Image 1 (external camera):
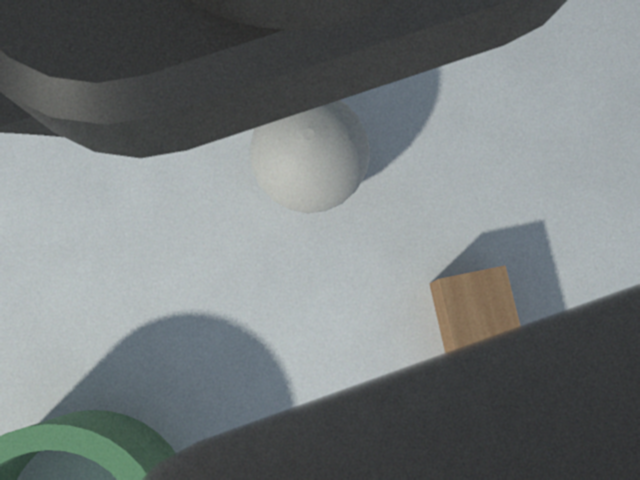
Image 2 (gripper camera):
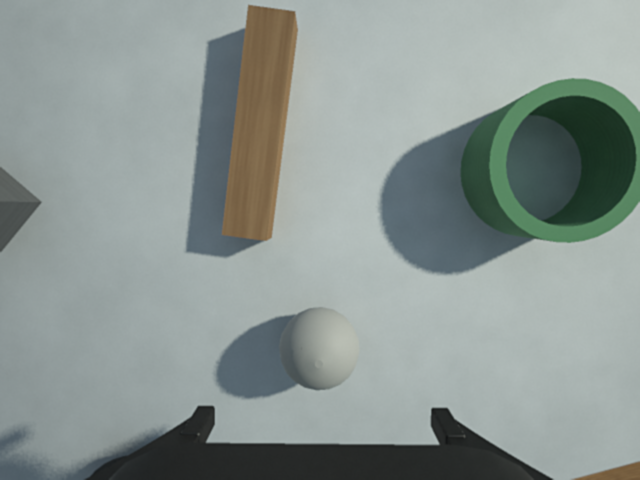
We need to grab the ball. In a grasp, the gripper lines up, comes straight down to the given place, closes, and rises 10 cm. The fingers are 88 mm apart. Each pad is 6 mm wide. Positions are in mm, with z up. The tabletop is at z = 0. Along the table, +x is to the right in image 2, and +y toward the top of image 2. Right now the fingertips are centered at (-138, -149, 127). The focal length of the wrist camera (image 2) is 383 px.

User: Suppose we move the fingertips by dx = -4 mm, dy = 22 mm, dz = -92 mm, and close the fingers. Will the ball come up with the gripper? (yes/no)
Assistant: no

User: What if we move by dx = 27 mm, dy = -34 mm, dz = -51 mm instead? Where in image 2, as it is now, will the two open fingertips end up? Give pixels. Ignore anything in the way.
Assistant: (292, 424) and (453, 425)

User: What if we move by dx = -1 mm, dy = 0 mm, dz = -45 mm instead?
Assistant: (237, 368) and (405, 369)
